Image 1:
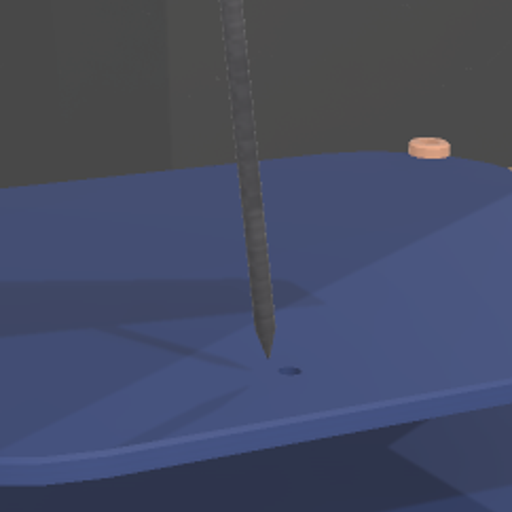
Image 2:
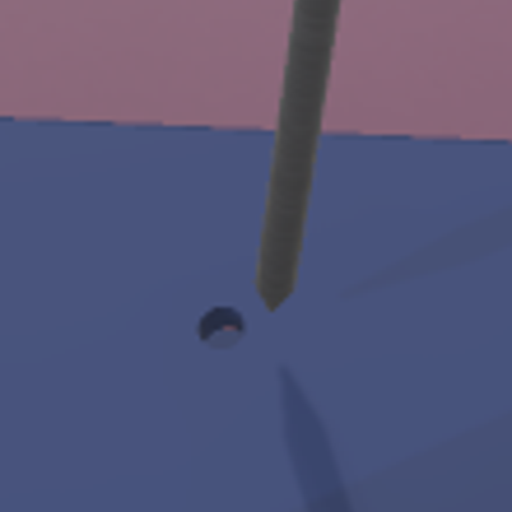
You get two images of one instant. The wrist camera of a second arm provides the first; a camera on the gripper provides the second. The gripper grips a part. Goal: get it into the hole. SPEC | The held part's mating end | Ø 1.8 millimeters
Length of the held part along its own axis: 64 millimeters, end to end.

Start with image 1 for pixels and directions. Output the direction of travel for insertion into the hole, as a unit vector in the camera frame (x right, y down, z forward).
[-0.04, 0.96, 0.26]
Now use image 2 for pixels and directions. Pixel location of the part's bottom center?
(271, 309)
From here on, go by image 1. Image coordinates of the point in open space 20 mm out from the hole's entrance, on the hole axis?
(297, 151)
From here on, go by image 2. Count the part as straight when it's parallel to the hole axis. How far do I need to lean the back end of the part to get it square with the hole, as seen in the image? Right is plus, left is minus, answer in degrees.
-8°
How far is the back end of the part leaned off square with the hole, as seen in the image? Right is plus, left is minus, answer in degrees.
8°
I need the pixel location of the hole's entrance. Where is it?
(221, 328)
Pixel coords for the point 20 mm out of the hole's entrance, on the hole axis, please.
(176, 118)
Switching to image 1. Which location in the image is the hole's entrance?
(289, 371)
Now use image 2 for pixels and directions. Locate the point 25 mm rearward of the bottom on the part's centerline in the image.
(311, 41)
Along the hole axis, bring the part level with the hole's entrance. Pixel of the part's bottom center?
(274, 325)
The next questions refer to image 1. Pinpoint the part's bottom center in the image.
(268, 357)
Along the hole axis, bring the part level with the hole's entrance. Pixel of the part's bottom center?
(267, 375)
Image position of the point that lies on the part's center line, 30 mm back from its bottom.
(233, 28)
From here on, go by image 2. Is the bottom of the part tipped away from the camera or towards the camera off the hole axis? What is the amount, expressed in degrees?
Away, 2°
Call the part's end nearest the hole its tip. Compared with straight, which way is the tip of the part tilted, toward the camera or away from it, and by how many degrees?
Away from the camera, 2°
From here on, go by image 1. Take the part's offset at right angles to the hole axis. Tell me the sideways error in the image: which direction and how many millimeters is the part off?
Left, 1.9 mm
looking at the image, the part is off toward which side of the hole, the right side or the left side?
the left side
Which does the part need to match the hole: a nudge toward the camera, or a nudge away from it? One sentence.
It needs a nudge away from the camera.
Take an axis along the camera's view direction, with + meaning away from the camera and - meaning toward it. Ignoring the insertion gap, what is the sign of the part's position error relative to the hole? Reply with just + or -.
-
